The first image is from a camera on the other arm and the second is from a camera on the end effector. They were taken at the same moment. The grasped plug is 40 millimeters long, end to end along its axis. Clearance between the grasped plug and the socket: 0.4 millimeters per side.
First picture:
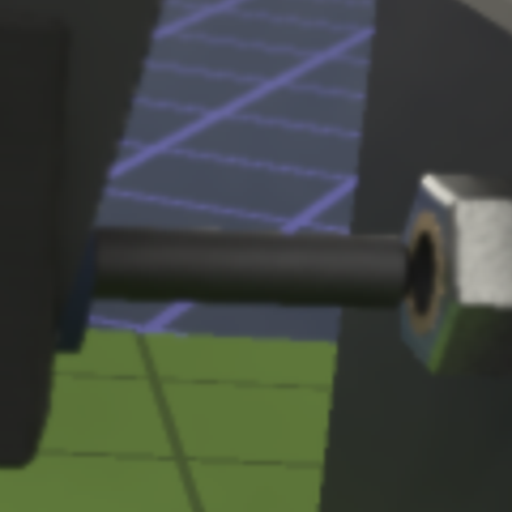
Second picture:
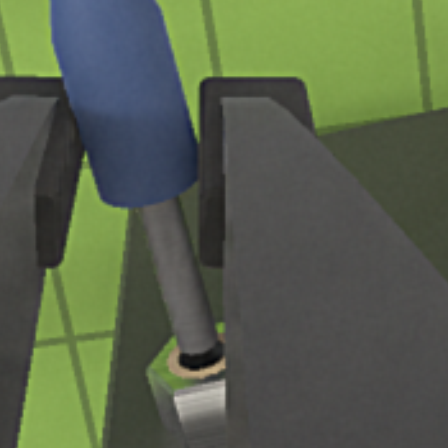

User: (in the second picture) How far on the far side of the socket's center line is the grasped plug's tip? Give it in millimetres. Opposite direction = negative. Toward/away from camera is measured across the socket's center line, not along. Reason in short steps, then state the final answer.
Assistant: The second picture: tip at (199, 345), socket at (202, 354)
The first picture: tip at (405, 272), socket at (424, 273)
Let g be the gap along the axis, d the offset away from the second picture's camera, and s the offset to the right in the second picture
s ≈ 0.0 mm
In the second picture it looks 0.9 mm out along the axis: 0.82 g + 0.57 d = 0.9
In the first picture it looks 0.0 mm across the axis (down is positive): 1.0 d - 0.09 s = 0.0
Solving: g = 1.1 mm, d = 0.0 mm
=> 0.0
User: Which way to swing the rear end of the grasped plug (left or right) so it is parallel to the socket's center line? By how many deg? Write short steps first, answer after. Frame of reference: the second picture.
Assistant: Tip at (199, 345)
30 mm back along its center line: (115, 57)
If it were straight, that would be at (116, 57)
The difference has a component of 0.8 px left
At about 11.7 px/mm, that's 0.8 / 11.7 = 0.1 mm
Its rear end leans asin(0.1 / 30) = 0° that way
=> 0 degrees
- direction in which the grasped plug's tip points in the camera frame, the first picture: [0.98, 0.01, 0.19]
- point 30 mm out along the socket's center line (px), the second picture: (120, 68)
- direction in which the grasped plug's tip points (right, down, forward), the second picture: [0.24, 0.92, 0.32]
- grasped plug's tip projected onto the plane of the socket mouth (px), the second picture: (202, 354)
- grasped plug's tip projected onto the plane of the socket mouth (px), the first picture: (424, 273)
